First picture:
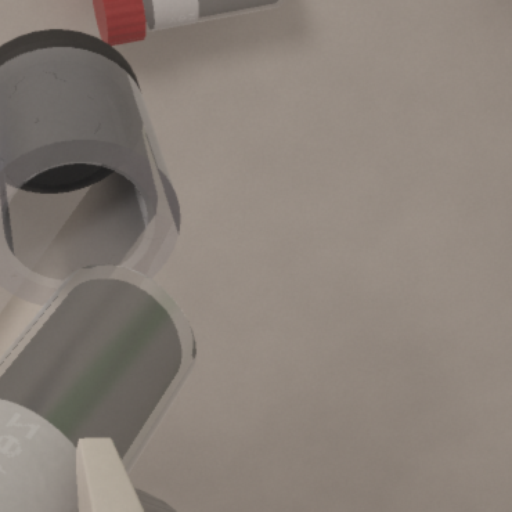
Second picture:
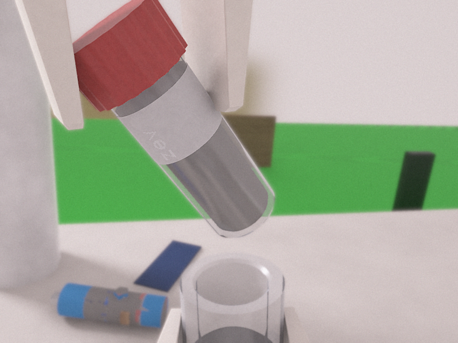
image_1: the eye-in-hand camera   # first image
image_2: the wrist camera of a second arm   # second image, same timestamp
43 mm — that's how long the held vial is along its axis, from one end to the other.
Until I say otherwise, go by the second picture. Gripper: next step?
Tilt the held vial's back end 29° right and 17° to the far side, pivoting on its tip. Move the held vial 2.9 mm left and 1.4 mm to the near side. Then slide it straight in.
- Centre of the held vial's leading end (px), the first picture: (128, 323)
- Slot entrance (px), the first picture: (76, 227)
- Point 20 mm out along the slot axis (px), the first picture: (103, 361)
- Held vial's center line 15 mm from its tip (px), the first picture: (55, 424)
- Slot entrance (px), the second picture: (232, 279)
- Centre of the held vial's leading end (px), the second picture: (245, 212)
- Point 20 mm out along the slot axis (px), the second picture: (230, 191)
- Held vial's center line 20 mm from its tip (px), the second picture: (190, 139)
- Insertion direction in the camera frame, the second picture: [0.02, 0.94, 0.33]
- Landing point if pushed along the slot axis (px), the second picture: (245, 275)
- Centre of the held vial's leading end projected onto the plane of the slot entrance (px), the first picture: (106, 228)
